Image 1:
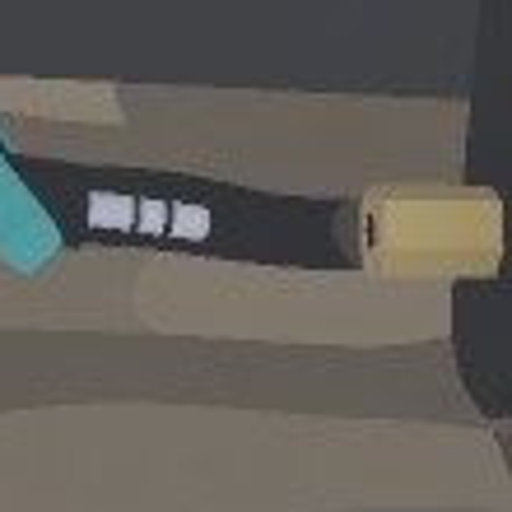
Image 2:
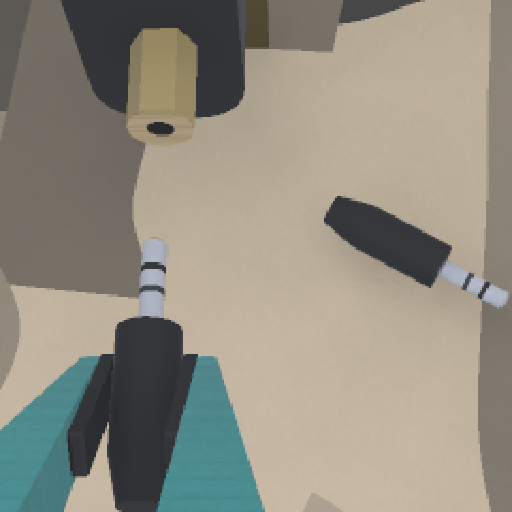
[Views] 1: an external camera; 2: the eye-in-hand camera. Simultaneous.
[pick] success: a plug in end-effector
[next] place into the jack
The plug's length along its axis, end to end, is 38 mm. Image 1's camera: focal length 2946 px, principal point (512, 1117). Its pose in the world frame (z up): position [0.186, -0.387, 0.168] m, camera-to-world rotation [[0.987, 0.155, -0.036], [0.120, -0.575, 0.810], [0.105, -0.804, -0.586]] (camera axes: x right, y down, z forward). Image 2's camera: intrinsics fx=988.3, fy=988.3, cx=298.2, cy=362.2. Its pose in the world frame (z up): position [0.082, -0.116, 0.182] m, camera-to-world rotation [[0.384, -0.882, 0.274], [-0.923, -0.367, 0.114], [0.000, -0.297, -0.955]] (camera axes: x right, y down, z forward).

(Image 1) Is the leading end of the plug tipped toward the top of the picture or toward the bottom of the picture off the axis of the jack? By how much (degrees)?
Down, 7.0 degrees
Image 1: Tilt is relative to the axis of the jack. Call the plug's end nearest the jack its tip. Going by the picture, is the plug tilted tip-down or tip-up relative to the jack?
tip-down
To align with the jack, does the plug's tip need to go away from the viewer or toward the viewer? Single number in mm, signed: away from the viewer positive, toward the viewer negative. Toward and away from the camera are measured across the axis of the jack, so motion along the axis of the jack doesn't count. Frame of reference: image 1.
0.3
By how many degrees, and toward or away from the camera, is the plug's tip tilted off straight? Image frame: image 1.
3.1 degrees, away from the camera.
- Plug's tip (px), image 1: (207, 224)
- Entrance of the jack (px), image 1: (370, 231)
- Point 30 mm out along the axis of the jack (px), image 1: (101, 229)
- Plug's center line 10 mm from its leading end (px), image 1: (117, 211)
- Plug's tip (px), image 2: (155, 242)
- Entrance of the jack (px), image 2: (160, 128)
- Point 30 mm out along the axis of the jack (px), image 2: (152, 322)
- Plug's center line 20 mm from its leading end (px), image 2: (147, 372)
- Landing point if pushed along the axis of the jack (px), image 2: (160, 126)
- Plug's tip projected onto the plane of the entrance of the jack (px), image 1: (371, 225)
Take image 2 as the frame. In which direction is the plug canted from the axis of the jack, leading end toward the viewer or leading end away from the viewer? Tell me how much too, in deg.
Away, 7.6 degrees
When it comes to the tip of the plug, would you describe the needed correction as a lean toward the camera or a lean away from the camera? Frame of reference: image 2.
Toward
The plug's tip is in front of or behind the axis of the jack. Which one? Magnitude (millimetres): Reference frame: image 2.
In front, 0.7 mm
